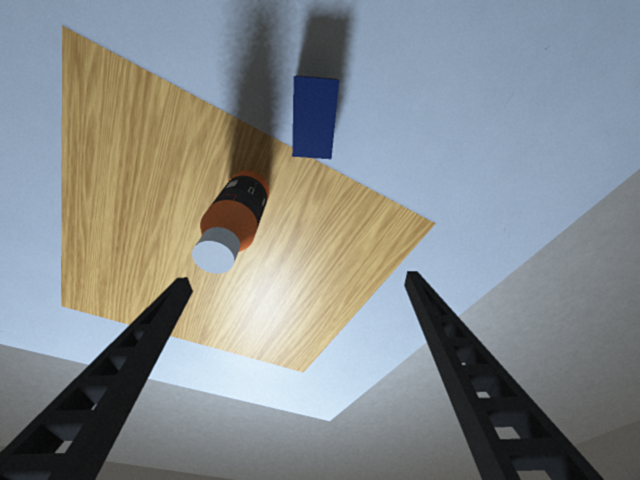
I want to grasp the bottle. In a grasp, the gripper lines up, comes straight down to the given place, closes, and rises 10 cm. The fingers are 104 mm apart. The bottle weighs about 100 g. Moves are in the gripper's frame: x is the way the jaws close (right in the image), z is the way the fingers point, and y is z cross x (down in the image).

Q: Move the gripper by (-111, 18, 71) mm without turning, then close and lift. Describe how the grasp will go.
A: A finger hits the bottle on the way in.
